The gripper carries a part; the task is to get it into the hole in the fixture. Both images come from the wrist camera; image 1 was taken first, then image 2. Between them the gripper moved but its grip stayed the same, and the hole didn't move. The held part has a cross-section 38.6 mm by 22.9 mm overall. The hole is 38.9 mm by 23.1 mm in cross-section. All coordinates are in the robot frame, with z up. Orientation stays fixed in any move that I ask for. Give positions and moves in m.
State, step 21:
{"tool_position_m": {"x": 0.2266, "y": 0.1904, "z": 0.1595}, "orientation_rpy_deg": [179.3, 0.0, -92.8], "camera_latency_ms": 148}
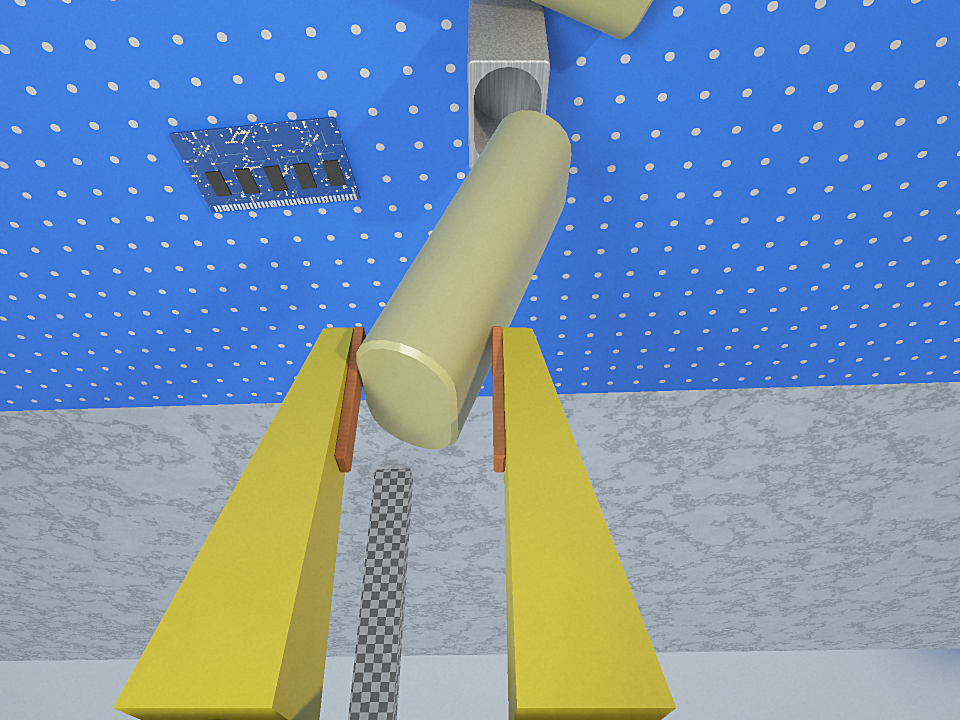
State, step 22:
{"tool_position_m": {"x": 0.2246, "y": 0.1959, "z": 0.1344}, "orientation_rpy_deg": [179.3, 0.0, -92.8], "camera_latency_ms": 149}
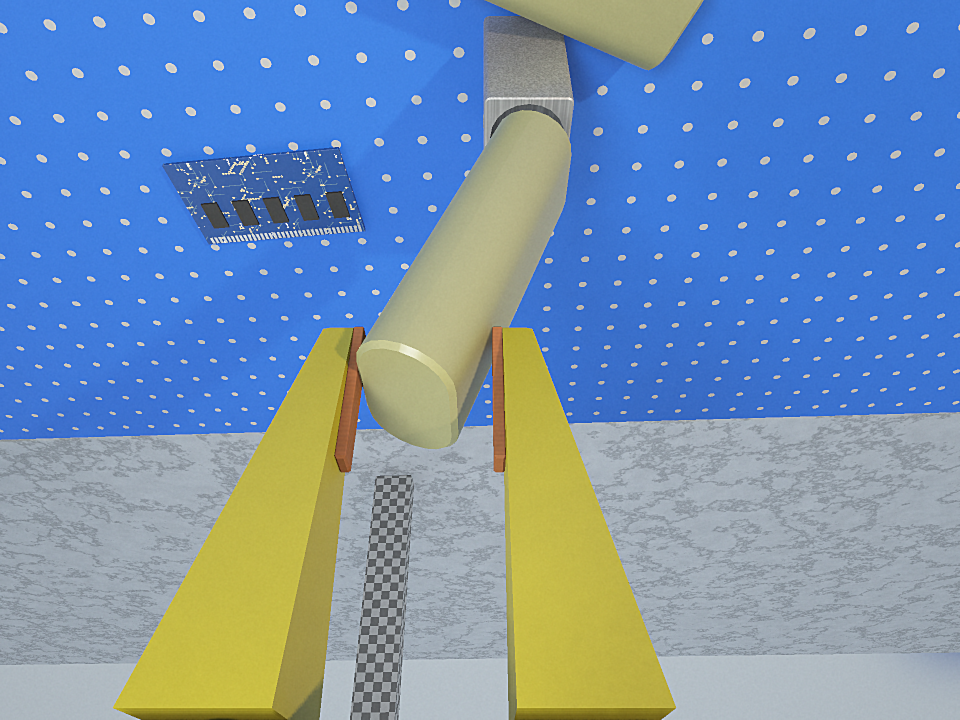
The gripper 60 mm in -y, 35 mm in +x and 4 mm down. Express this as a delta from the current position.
{"x": 0.0350, "y": -0.0600, "z": -0.0040}

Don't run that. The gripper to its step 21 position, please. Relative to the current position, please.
{"x": 0.0020, "y": -0.0055, "z": 0.0251}

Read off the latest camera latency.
149 ms

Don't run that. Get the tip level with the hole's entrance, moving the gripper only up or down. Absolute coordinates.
{"x": 0.2246, "y": 0.1959, "z": 0.1164}
